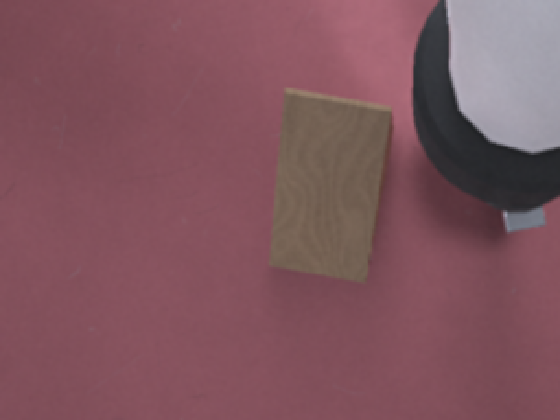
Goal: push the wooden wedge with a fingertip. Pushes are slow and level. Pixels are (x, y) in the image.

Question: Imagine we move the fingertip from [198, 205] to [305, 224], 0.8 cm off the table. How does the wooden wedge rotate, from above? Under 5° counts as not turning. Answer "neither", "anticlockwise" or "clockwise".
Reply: anticlockwise
